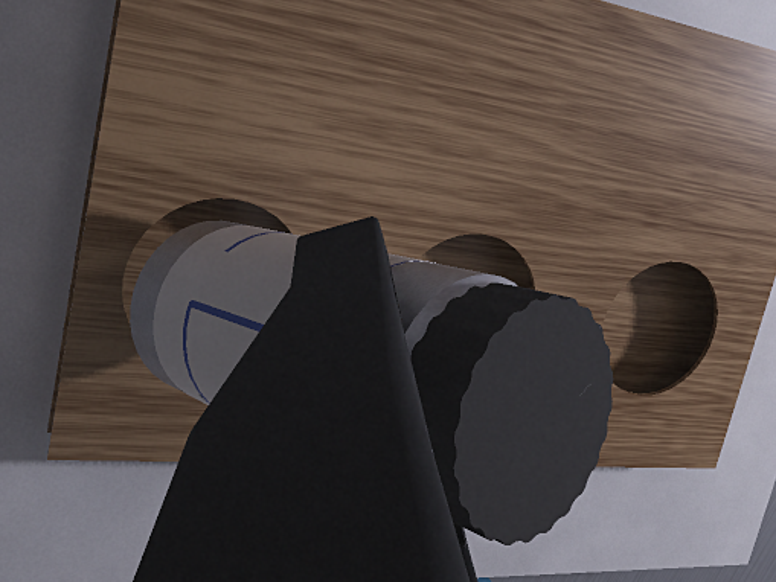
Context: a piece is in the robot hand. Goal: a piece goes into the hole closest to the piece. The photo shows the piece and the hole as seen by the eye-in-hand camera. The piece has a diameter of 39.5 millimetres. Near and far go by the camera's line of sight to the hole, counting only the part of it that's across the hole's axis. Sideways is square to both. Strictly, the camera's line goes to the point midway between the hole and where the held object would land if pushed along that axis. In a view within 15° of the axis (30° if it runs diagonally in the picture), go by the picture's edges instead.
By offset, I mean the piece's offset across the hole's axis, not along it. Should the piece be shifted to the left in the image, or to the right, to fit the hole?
It should be shifted to the right.
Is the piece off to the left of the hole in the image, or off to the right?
It's off to the left.
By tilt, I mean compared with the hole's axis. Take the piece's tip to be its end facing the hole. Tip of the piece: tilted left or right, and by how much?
Left by 22°
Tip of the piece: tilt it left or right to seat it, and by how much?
Right by 22°
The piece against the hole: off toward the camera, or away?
toward the camera
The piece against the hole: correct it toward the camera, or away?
away
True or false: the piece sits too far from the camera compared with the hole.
False
